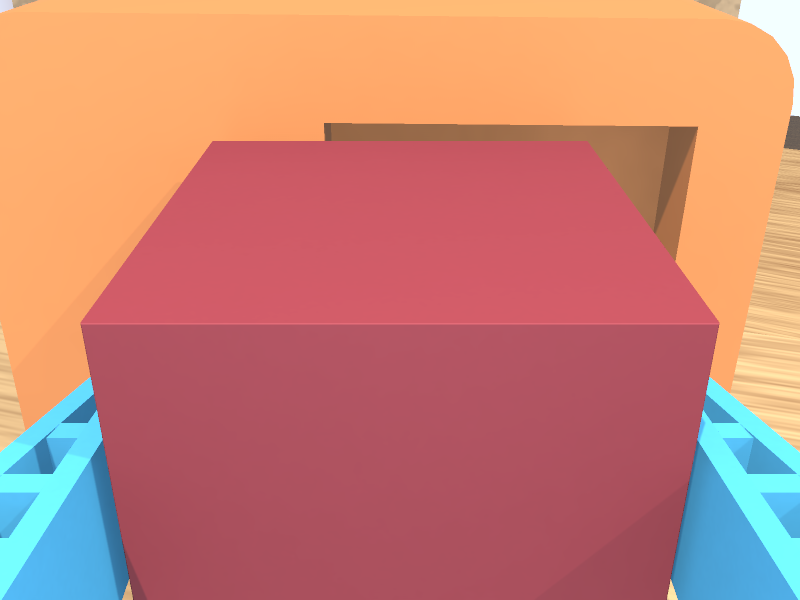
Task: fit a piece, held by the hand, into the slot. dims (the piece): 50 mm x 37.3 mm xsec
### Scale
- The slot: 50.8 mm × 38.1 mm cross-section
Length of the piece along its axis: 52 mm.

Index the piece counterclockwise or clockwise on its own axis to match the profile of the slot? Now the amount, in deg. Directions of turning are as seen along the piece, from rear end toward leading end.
0.5 deg clockwise
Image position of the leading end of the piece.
(400, 268)
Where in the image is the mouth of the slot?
(502, 254)
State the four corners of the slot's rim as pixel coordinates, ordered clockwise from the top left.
(323, 122), (698, 126), (657, 368), (331, 365)
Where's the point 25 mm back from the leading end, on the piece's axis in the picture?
(400, 356)
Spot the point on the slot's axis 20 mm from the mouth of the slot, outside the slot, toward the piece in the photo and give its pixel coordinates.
(519, 317)
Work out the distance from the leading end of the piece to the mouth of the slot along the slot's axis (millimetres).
2.8
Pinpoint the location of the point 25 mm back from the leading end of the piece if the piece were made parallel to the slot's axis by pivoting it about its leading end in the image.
(400, 356)
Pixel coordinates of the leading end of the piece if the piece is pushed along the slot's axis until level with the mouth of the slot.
(400, 260)
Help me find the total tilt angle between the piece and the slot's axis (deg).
0.0
